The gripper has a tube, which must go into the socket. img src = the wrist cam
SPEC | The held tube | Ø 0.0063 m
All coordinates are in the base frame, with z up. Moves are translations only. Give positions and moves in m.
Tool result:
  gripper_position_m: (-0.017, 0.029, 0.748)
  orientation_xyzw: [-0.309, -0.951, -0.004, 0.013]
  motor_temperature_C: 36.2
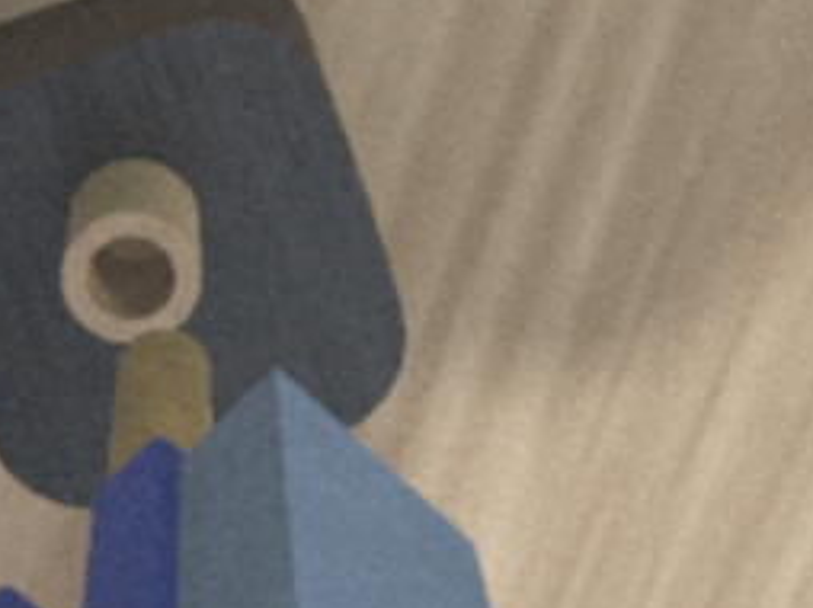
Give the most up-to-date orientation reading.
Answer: [-0.309, -0.951, -0.004, 0.013]

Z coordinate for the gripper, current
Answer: 0.748
